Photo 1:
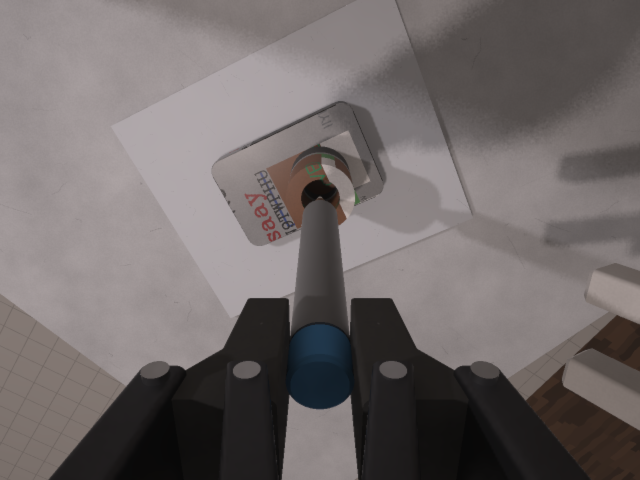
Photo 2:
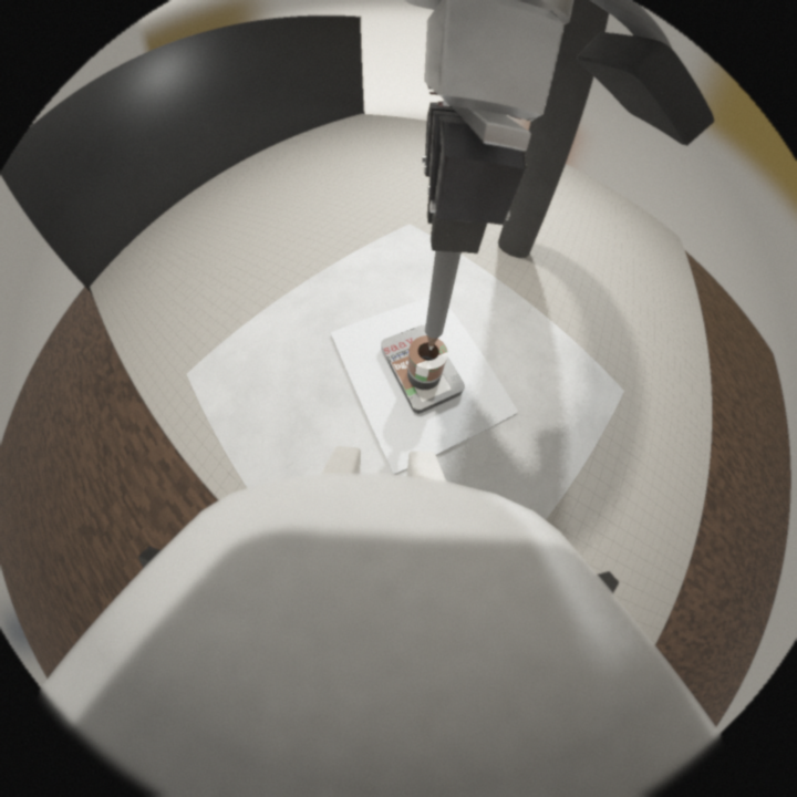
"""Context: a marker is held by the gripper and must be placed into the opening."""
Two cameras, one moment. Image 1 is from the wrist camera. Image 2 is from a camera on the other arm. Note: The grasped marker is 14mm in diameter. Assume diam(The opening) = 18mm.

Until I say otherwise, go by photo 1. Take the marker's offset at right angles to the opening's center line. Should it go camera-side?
No.
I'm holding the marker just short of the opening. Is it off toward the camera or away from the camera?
It's off toward the camera.
